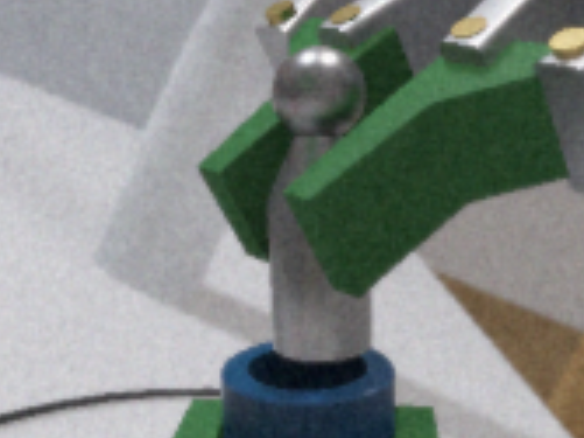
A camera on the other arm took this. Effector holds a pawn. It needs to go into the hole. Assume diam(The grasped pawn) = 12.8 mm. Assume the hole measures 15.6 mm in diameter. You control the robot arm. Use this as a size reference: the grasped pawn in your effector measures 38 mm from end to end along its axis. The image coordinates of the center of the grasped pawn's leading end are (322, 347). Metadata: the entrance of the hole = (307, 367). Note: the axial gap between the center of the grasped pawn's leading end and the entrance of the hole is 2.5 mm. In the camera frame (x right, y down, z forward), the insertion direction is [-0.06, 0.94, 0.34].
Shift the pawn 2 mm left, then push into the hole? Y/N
Yes. It's already straight, so go ahead.
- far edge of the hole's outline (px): (307, 345)
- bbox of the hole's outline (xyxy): [247, 345, 367, 390]
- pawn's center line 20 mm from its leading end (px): (319, 191)
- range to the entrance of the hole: 13.1 cm
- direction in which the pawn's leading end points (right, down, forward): [-0.03, 0.95, 0.32]
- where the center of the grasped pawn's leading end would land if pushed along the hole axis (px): (323, 366)
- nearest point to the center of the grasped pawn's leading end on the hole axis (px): (307, 348)
